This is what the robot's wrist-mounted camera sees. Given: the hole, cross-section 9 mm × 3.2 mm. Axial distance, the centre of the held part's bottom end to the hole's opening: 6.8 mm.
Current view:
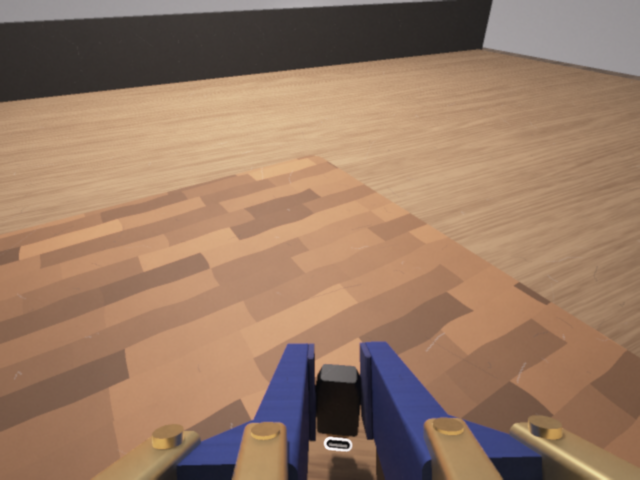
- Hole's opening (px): (338, 444)
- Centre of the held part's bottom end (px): (337, 434)
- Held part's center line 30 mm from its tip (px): (338, 386)
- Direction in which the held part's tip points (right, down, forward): [0.02, 0.81, 0.58]
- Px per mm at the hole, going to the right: 2.7
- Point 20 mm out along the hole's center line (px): (339, 415)
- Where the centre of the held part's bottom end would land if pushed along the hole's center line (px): (337, 444)
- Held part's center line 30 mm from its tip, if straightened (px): (338, 386)

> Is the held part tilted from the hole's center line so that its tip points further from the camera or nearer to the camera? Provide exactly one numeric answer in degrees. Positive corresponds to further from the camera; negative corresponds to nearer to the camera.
0

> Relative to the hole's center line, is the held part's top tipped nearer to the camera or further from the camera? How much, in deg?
0 degrees

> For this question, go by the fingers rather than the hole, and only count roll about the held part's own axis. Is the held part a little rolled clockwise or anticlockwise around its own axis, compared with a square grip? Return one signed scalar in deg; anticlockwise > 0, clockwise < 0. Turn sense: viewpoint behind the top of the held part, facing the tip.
-7

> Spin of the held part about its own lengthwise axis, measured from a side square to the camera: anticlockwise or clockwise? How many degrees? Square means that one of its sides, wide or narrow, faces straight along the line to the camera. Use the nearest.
Clockwise, 3 degrees
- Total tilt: 0 degrees
